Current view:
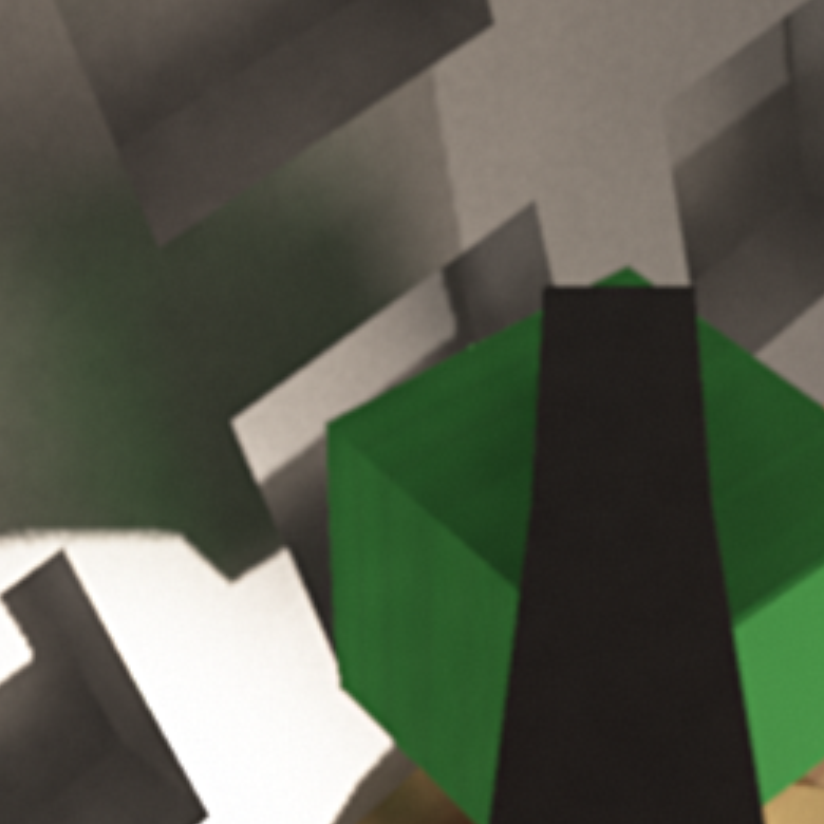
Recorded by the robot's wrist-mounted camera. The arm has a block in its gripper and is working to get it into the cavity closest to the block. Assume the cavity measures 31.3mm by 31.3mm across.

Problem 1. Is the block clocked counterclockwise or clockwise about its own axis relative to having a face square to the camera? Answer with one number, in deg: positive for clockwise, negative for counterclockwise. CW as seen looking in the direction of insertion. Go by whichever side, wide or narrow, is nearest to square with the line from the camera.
34.6

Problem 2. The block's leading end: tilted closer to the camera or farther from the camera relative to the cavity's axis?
Closer

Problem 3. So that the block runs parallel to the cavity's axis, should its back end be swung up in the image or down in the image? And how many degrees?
9.5° up

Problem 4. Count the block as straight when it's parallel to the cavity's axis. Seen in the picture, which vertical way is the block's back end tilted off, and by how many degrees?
Down, 9.5°

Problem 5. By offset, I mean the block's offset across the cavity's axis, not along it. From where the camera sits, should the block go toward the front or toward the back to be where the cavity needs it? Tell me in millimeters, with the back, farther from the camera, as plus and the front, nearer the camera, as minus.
+7.3 mm

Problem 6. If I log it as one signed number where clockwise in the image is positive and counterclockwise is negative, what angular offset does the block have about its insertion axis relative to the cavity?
9.0°

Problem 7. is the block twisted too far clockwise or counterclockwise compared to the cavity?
clockwise
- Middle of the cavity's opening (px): (439, 458)
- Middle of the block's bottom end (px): (475, 479)
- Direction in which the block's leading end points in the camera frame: [-0.68, -0.59, 0.43]
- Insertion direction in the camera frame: [-0.72, -0.42, 0.56]
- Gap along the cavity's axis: 10.5 mm
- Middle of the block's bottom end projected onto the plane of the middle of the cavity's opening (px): (385, 429)
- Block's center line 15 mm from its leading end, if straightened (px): (619, 559)
